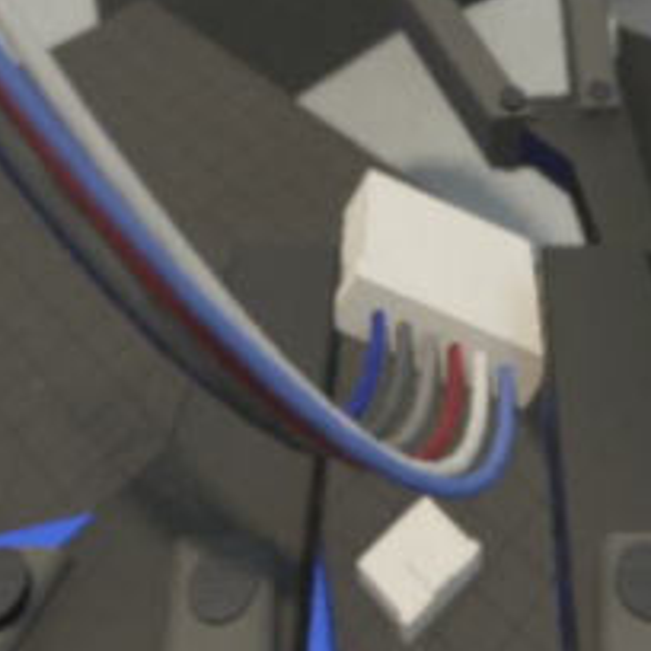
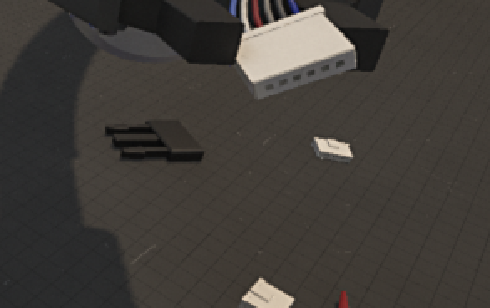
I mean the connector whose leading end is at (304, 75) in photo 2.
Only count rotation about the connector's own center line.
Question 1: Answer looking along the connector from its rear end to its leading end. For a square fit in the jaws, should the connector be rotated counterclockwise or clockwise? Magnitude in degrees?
28° counterclockwise

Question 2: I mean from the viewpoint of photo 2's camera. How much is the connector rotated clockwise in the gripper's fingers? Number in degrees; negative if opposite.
-28

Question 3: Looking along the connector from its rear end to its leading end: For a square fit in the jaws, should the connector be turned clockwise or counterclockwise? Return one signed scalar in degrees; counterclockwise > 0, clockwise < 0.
+28

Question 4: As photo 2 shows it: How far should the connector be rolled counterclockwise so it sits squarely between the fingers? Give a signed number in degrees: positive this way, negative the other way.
-28

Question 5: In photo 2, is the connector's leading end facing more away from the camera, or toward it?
Toward

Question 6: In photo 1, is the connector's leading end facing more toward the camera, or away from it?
Away
